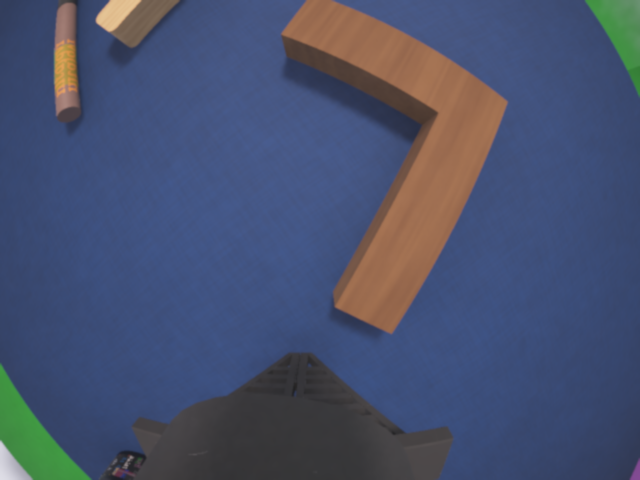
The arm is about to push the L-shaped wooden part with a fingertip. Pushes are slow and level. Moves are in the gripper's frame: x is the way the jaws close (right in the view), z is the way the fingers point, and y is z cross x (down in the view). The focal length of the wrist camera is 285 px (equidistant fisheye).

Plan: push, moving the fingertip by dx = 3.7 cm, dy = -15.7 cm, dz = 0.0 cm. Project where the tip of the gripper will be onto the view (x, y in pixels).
[370, 18]

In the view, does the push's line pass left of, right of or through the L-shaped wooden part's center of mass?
Left of it

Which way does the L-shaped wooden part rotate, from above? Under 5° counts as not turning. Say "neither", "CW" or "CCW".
CW
